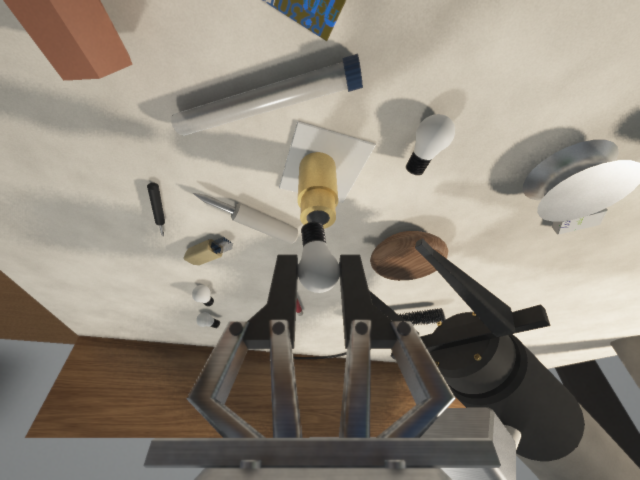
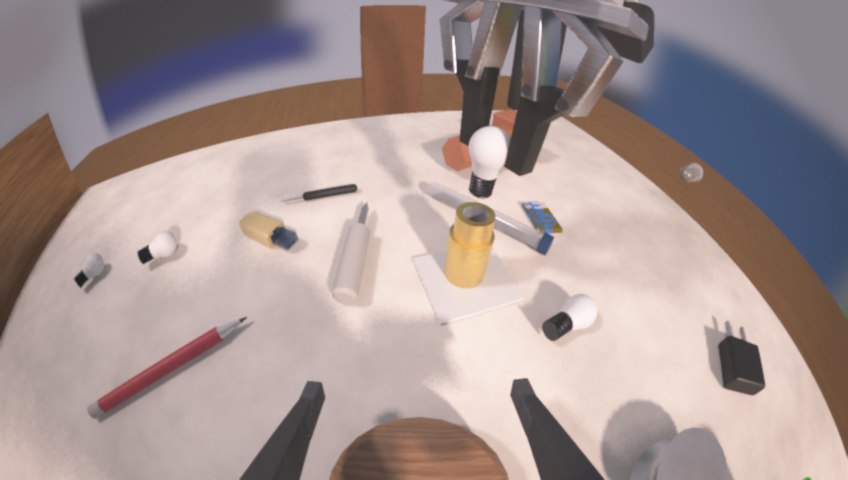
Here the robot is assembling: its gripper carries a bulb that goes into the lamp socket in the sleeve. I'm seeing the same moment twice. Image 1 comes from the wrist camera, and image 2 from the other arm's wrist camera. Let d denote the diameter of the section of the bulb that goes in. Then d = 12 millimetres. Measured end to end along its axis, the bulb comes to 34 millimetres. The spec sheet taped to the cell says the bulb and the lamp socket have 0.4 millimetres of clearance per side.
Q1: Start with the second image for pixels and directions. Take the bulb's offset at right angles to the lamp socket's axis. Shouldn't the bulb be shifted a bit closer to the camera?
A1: Yes
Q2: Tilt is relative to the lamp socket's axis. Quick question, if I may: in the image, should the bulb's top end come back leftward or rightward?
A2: It should come back 4° leftward.
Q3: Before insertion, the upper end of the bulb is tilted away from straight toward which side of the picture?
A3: Right
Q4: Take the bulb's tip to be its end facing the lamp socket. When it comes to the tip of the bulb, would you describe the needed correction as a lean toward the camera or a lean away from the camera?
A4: Toward
